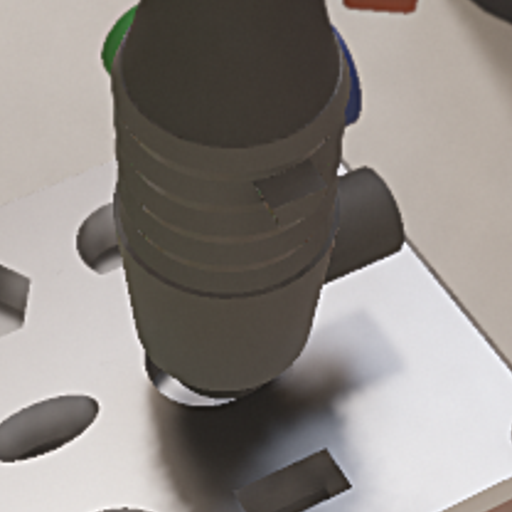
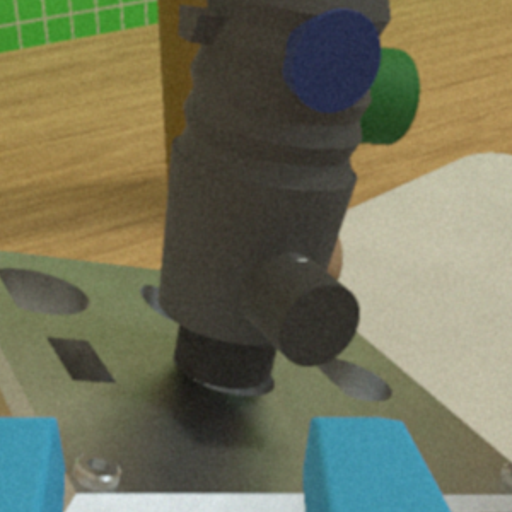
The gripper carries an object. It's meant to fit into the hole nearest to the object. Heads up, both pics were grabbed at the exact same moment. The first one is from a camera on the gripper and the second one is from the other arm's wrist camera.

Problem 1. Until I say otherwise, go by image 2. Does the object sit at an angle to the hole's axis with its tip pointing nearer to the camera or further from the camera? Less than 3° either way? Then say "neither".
further
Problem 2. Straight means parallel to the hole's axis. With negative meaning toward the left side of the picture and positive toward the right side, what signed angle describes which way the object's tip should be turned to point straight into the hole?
-6°
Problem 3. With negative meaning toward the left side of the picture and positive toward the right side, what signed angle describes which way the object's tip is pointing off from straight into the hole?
+6°
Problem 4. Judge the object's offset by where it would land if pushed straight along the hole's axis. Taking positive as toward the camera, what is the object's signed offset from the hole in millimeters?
+2 mm
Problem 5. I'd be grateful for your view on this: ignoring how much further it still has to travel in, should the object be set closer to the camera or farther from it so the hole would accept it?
farther
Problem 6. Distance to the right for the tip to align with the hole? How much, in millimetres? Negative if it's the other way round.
0
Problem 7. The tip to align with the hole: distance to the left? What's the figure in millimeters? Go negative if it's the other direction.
0
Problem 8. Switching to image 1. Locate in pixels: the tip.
(222, 351)
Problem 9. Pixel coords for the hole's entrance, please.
(205, 354)
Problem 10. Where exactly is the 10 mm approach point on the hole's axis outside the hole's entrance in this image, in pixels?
(201, 310)
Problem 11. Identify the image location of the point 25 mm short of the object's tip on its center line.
(225, 247)
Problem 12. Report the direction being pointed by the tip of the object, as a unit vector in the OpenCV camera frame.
[0.00, 0.55, 0.83]
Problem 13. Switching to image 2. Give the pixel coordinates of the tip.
(222, 365)
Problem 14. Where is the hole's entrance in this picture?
(224, 369)
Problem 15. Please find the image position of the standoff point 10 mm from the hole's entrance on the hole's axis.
(242, 314)
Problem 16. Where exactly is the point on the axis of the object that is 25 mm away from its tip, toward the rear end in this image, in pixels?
(252, 218)
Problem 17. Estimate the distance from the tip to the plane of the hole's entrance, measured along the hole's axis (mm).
2
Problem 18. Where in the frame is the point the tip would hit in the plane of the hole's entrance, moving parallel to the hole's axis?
(219, 374)
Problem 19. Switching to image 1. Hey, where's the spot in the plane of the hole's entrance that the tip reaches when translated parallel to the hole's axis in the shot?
(222, 358)
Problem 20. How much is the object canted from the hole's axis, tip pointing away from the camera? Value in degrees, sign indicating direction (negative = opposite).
+6
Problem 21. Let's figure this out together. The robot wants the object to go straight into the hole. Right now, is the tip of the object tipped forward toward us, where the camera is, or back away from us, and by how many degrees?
Back away from us, 6 degrees.
